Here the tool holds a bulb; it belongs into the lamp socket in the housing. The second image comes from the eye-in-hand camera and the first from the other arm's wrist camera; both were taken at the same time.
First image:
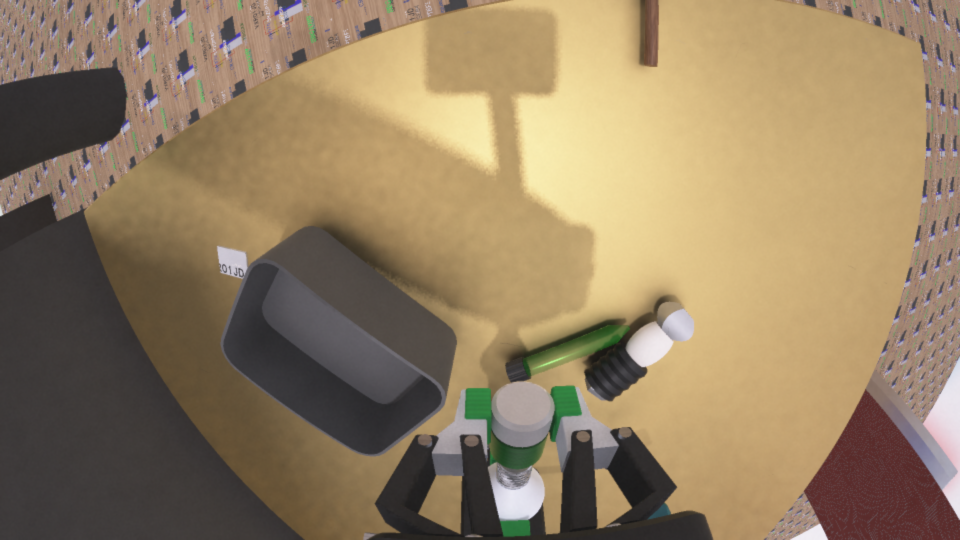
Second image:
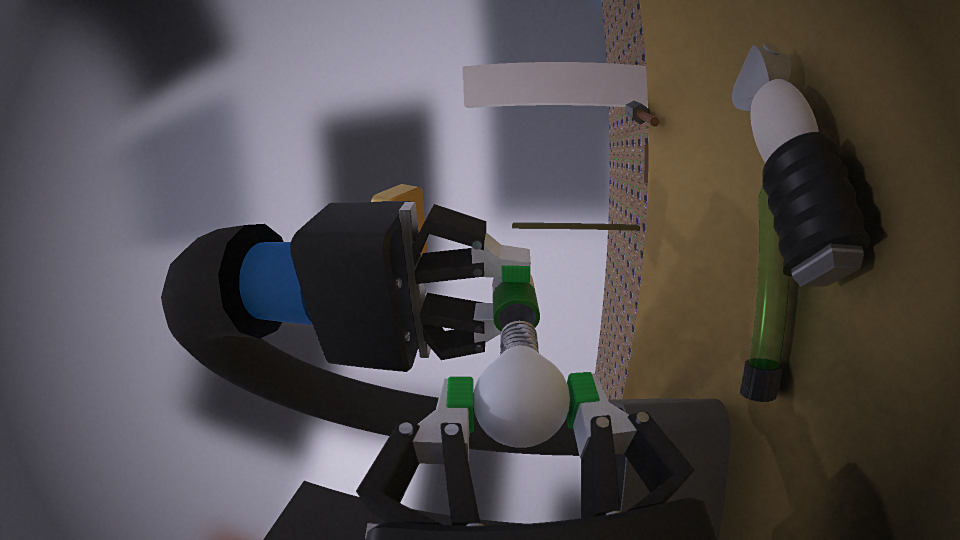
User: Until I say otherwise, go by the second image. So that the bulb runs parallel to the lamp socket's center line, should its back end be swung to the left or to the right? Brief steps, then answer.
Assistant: Leading end at [518, 333]
50 mm back along its center line: [522, 424]
If it were straight, that would be at [528, 423]
The difference has a component of 5.9 px to the left
At about 2.79 px/mm, that's 5.9 / 2.79 = 2.1 mm
Its back end leans asin(2.1 / 50) = 2° that way, so its leading end points to the right
So: Right
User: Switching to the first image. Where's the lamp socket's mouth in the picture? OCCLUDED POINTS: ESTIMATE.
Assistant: [516, 446]
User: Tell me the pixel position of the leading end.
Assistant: [515, 458]
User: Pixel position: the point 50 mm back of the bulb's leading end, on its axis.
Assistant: [508, 500]
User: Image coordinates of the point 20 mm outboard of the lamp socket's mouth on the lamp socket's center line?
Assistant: [513, 466]
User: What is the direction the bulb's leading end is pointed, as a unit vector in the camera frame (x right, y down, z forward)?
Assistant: [0.01, -0.86, -0.51]
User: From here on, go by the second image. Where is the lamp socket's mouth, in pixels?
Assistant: [516, 318]
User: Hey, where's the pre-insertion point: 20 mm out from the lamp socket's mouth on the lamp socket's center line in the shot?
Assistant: [520, 346]
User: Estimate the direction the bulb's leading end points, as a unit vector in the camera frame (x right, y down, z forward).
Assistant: [0.05, -0.52, 0.85]
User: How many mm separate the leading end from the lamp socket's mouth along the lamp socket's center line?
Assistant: 11.7 mm
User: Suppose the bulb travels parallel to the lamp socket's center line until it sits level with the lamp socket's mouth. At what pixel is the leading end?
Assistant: [516, 317]
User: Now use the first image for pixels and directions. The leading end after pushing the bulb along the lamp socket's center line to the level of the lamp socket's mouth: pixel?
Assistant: [517, 446]
